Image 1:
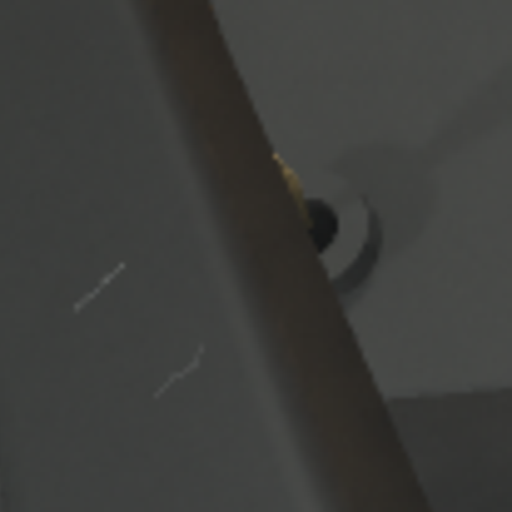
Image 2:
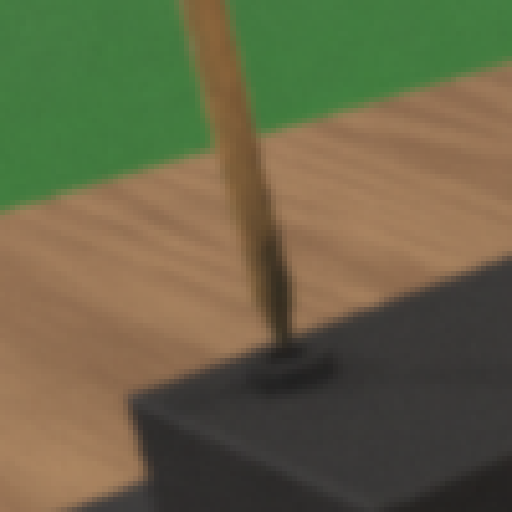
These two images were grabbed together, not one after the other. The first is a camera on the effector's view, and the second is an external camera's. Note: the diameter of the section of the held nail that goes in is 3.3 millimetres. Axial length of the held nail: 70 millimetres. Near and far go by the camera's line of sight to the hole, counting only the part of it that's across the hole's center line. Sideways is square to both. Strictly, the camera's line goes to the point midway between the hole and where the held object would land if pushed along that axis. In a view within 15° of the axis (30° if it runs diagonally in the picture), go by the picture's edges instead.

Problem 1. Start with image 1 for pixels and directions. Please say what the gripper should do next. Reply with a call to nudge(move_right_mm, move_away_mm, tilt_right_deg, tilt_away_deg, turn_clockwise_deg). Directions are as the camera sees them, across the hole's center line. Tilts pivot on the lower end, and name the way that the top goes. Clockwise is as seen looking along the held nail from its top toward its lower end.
nudge(0.0, 0.0, 0, 1, 0)

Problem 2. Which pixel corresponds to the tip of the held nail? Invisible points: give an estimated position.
(307, 226)

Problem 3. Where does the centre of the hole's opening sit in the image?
(308, 227)

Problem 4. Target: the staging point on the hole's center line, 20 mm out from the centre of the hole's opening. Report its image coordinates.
(170, 88)

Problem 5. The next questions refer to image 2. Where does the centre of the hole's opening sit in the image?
(286, 353)

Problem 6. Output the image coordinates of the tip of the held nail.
(286, 351)

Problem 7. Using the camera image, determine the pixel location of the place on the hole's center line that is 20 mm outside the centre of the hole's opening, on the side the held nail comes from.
(232, 126)

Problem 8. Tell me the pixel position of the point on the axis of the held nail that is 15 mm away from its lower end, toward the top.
(246, 183)

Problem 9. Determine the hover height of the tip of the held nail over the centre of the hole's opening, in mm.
0.2

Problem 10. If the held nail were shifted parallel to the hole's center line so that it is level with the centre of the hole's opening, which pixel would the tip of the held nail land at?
(286, 353)

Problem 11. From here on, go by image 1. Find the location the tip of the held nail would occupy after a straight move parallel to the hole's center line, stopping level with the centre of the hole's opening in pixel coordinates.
(308, 227)
